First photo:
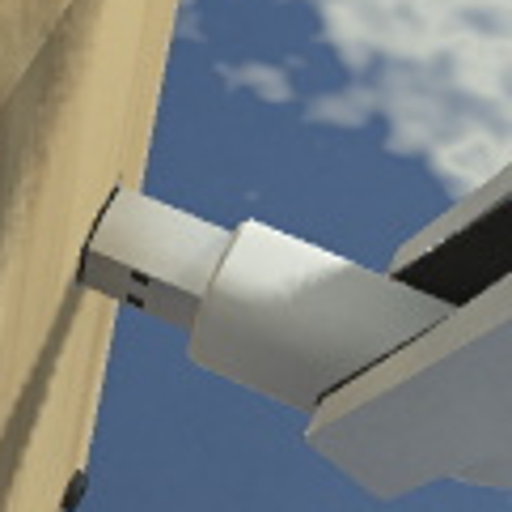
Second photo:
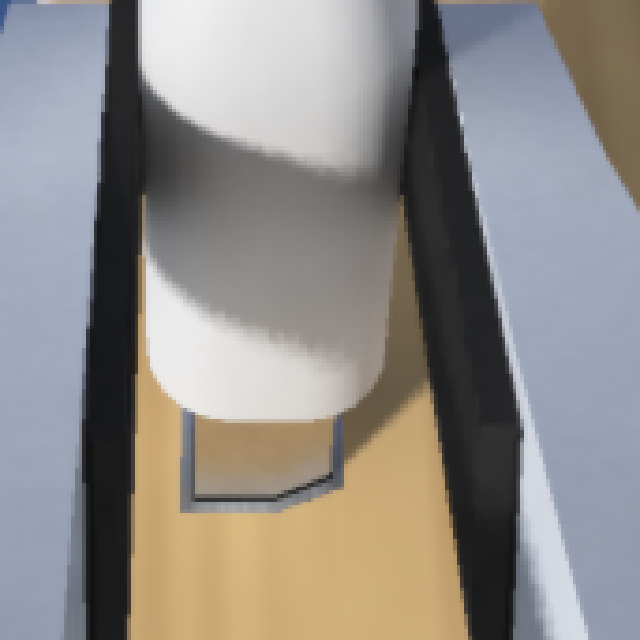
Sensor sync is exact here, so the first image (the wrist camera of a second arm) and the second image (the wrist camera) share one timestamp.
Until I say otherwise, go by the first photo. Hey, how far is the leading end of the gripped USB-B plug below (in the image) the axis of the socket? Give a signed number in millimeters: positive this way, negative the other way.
0
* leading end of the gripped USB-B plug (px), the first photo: (98, 238)
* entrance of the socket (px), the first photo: (96, 237)
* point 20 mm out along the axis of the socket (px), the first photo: (294, 323)
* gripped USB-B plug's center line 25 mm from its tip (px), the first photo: (347, 345)
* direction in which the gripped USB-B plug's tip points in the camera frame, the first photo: [-0.88, -0.39, 0.28]
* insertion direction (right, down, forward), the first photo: [-0.88, -0.39, 0.28]
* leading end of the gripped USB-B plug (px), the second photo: (260, 429)
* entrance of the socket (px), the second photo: (261, 431)
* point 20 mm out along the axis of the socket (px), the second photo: (269, 223)
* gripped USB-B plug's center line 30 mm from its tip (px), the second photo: (272, 98)
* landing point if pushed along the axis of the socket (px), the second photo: (260, 430)
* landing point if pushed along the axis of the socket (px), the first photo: (96, 237)
